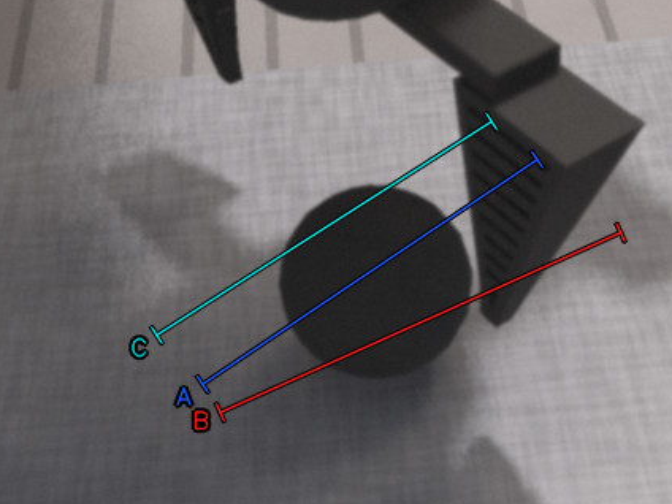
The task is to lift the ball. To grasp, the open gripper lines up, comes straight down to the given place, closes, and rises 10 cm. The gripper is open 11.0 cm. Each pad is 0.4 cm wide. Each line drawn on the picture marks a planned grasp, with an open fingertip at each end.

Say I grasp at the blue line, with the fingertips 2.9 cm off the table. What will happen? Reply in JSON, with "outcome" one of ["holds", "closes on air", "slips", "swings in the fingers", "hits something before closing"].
{"outcome": "holds"}
